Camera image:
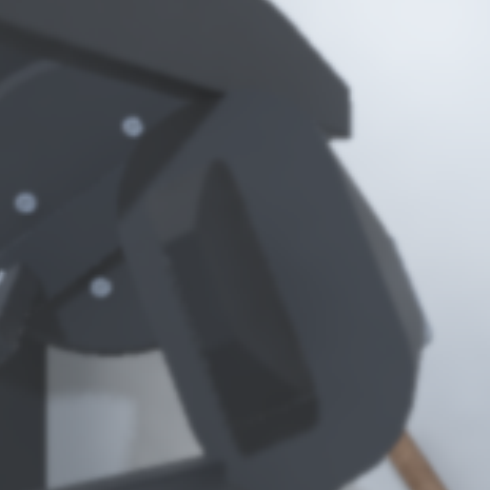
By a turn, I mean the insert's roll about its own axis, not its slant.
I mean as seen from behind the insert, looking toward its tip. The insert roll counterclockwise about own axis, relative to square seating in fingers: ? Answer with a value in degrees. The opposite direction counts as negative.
+23
